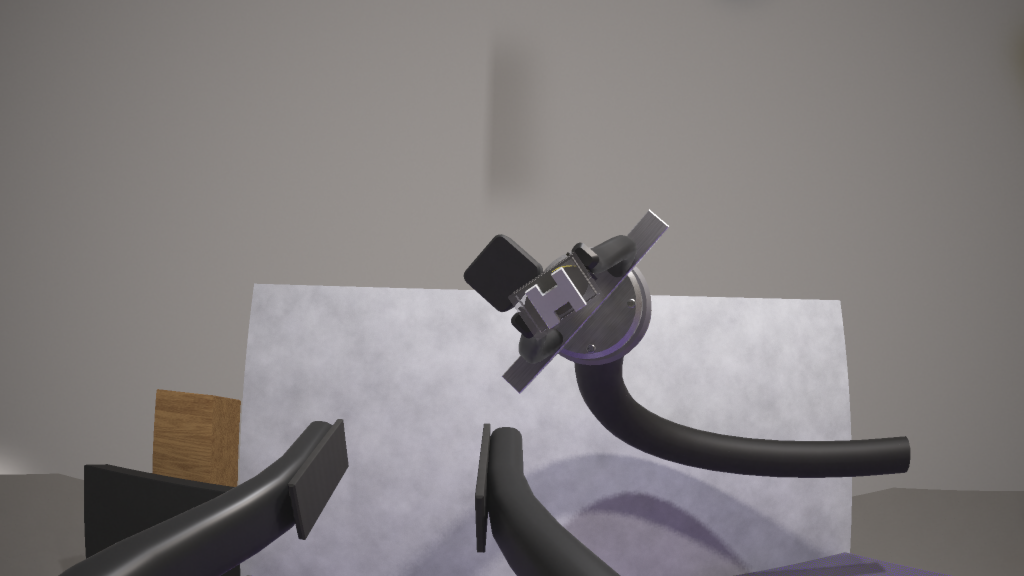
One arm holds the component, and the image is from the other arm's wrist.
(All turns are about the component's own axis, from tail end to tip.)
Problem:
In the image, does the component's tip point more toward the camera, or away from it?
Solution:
toward

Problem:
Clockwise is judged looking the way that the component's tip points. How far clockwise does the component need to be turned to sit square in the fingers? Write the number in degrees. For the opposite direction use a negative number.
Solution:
15

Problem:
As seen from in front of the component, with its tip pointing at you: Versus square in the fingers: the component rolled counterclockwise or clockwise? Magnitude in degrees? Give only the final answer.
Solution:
clockwise, 15°

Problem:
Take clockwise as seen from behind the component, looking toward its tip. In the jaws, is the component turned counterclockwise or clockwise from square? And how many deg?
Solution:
counterclockwise, 15°

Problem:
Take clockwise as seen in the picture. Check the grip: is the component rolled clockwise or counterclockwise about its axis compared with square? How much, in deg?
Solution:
clockwise, 15°
